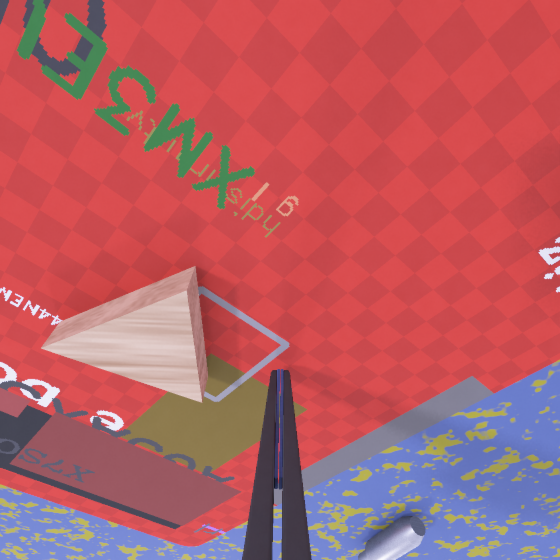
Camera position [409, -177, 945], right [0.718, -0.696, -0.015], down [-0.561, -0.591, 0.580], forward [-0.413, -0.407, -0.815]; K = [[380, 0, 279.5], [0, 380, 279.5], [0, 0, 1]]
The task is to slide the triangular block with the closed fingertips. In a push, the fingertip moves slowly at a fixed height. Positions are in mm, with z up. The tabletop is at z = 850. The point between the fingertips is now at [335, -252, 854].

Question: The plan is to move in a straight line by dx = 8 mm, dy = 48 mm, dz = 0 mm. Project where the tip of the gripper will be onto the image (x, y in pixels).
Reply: [187, 281]

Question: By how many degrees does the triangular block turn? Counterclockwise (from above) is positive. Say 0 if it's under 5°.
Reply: 12
